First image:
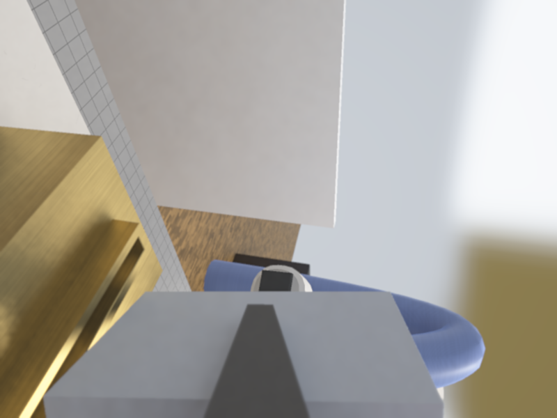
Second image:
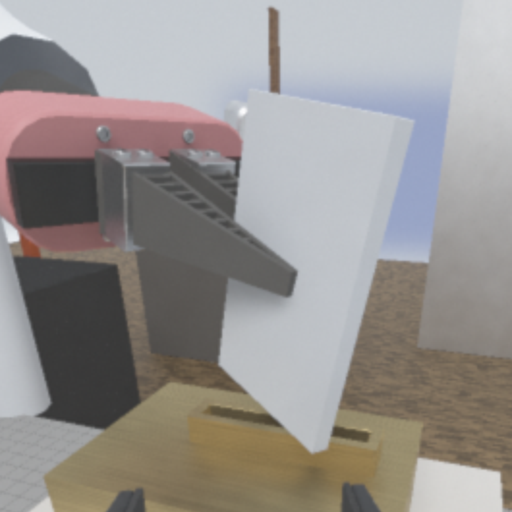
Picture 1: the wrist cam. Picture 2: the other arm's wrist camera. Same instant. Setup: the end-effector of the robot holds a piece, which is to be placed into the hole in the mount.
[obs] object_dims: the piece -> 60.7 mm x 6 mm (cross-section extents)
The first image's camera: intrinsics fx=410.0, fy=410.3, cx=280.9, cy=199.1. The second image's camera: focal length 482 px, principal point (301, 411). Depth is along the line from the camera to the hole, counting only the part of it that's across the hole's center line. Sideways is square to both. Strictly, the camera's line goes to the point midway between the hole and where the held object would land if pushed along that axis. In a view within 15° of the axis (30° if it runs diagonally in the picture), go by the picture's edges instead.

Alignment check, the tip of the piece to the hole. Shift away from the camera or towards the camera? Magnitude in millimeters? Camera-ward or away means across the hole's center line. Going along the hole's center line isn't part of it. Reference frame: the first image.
1.9 mm away
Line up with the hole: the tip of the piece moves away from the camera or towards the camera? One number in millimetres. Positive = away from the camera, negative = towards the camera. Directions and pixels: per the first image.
+1.9
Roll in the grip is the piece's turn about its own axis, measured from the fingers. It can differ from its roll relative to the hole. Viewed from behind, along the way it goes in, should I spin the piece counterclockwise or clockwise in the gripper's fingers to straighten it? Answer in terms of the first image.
counterclockwise
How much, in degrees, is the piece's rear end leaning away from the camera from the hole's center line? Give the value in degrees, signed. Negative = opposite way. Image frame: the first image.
+4
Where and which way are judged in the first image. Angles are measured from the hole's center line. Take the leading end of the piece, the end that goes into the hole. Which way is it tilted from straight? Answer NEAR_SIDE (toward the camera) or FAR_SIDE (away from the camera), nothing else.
NEAR_SIDE
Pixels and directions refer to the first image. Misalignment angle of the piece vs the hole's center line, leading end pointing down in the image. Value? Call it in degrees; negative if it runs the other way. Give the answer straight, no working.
+10
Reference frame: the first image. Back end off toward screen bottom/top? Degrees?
Toward screen top, 10°
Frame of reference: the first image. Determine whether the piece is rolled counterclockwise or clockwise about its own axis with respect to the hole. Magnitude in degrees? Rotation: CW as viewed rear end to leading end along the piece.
35 degrees clockwise
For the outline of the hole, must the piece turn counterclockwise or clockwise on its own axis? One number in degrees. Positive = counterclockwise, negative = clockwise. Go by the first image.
+35
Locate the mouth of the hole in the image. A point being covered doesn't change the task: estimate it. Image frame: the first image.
(97, 318)
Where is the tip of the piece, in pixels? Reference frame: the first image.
(107, 340)
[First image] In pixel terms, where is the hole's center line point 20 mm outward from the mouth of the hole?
(154, 329)
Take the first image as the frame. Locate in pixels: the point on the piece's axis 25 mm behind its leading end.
(187, 341)
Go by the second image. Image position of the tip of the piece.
(267, 403)
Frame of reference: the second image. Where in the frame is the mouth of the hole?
(283, 421)
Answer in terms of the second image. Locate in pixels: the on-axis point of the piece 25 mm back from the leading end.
(278, 338)
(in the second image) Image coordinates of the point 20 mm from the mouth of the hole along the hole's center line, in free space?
(283, 370)
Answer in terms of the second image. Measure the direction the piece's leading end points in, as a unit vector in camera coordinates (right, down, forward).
[-0.19, 0.84, 0.52]
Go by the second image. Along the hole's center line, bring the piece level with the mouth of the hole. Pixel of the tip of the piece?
(267, 419)
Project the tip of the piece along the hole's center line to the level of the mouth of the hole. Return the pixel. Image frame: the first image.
(87, 336)
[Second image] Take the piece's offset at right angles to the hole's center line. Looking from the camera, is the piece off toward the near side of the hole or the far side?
Far side
